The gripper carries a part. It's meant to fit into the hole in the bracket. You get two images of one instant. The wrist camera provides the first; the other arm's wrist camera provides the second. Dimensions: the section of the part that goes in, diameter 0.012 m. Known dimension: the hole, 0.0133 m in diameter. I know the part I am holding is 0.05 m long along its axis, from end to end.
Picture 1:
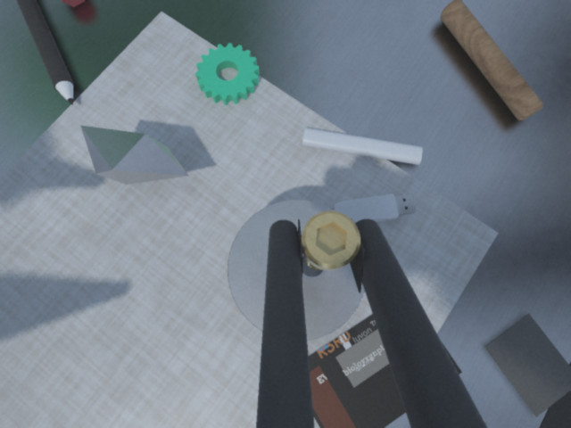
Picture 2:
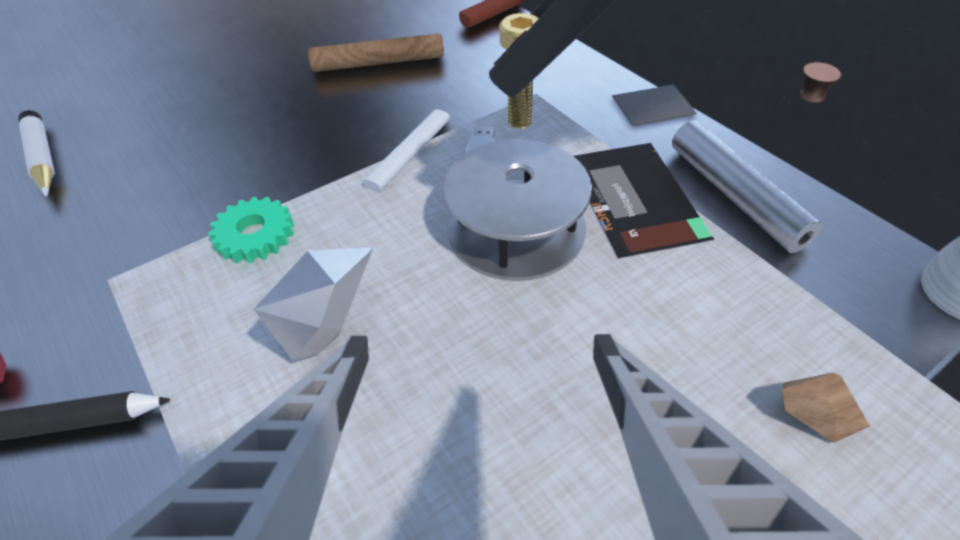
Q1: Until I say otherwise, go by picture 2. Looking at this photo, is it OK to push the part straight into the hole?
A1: Yes. It's lined up and straight, so slide it straight in.
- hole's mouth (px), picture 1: x=312, y=264
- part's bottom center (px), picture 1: x=318, y=257
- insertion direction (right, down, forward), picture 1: [0.00, 0.23, 0.97]
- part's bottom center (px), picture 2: x=519, y=121
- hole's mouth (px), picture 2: x=518, y=173
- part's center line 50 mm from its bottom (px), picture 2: x=521, y=23
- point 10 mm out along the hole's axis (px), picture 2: x=518, y=158
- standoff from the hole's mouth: 31.8 mm
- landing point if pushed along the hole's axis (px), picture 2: x=518, y=173
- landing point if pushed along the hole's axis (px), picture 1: x=312, y=264
